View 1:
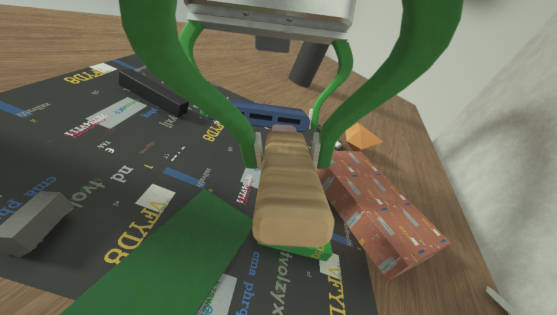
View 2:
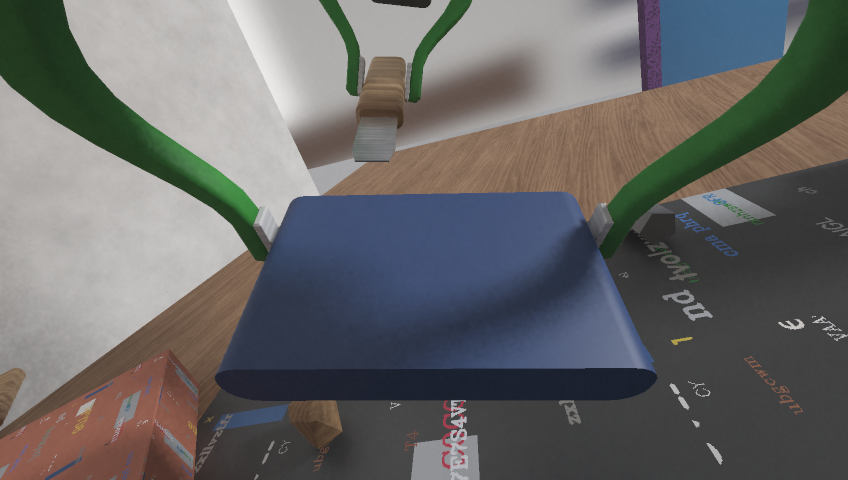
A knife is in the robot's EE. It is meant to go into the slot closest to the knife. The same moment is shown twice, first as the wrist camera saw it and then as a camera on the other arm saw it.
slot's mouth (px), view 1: (289, 120)
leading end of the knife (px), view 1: (283, 125)
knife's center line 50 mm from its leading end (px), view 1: (285, 145)
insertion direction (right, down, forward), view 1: [0.03, -0.28, 0.96]
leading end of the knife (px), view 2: (371, 161)
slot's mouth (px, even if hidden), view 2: (347, 210)
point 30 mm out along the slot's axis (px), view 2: (360, 159)
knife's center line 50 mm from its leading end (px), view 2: (380, 110)
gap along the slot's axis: 28.6 mm
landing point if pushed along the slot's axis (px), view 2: (361, 210)
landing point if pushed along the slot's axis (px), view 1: (283, 120)
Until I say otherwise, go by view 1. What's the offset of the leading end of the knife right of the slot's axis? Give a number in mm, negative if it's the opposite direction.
-4.5
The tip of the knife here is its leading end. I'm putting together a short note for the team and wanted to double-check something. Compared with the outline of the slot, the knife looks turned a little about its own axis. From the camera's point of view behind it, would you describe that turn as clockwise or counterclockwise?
Counterclockwise
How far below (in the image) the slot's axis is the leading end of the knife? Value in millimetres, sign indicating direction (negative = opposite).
-0.6
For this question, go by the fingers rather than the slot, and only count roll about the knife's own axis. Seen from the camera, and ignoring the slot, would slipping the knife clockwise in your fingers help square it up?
No
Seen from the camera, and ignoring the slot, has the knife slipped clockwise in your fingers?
Yes
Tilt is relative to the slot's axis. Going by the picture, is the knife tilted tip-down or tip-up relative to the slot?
tip-up
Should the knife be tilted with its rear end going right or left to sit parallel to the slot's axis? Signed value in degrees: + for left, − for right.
1.5
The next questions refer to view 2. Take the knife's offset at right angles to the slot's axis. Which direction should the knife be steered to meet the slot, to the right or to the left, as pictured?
It should be steered to the left.
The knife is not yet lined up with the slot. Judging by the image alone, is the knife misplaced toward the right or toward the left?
Toward the right
